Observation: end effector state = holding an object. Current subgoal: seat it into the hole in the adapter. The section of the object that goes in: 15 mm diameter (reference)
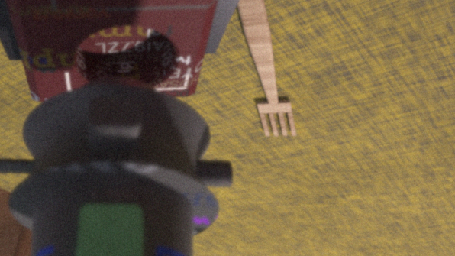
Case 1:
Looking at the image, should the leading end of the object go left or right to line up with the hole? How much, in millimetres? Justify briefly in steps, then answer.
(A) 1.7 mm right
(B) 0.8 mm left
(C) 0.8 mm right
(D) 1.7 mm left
Tip at (117, 106), hole at (125, 62)
Gap along the axis ≈ 9.3 mm
Pushed straight in, it lands at (115, 58)
Its miss has a component of 10.3 px left
Scale that way ≈ 6.04 px/mm
Offset = 10.3 / 6.04 = 1.7 mm
Answer: A
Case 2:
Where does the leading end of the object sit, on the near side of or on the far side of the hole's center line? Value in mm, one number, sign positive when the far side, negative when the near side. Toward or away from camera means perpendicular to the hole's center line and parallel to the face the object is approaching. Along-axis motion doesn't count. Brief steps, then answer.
Tip at (117, 106), hole at (125, 62)
Gap along the axis ≈ 9.3 mm
Pushed straight in, it lands at (115, 58)
Its miss has a component of 5.0 px to the near side
Scale that way ≈ 3.67 px/mm
Offset = 5.0 / 3.67 = 1.4 mm
Answer: -1.4
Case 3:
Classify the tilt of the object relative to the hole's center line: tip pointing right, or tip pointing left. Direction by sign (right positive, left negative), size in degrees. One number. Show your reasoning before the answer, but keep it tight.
Tip at (117, 106)
20 mm back along its center line: (112, 240)
If it were straight, that would be at (124, 244)
The difference has a component of 11.9 px left
At about 8.1 px/mm, that's 11.9 / 8.1 = 1.5 mm
Its rear end leans asin(1.5 / 20) = 4° that way, so its tip points right
Answer: 4
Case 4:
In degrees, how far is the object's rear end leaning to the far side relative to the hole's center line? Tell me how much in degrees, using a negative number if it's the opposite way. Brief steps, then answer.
If it were straight, the object would be seen about 58° from end-on
It's seen about 55° from end-on
Its rear end leans 58 - 55 = 3° to the near side, so its tip points to the far side
Answer: -3
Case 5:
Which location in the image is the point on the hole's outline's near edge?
(124, 28)
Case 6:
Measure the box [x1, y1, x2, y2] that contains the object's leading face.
[70, 77, 164, 131]
